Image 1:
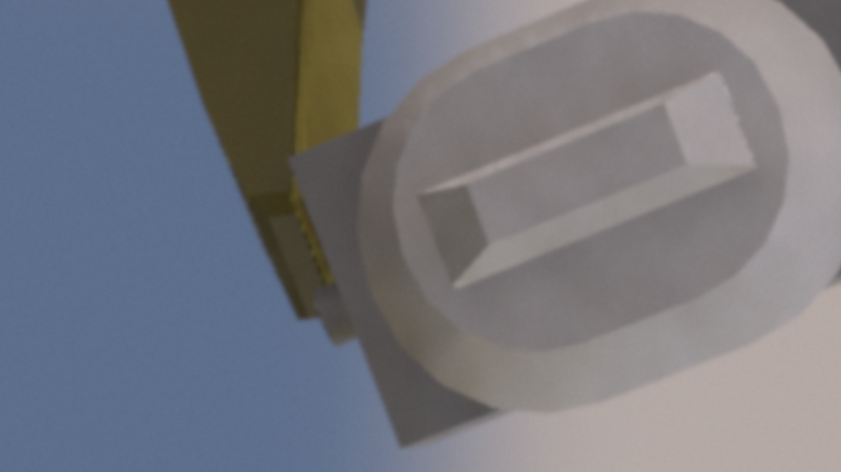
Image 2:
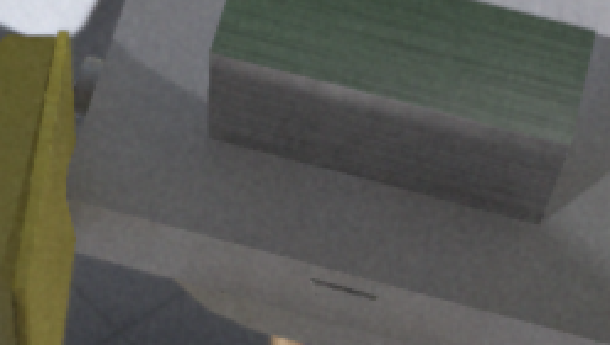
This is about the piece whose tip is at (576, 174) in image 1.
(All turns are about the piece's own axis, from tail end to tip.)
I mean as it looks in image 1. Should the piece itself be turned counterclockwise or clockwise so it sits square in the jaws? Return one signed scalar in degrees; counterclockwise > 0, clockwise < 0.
-16
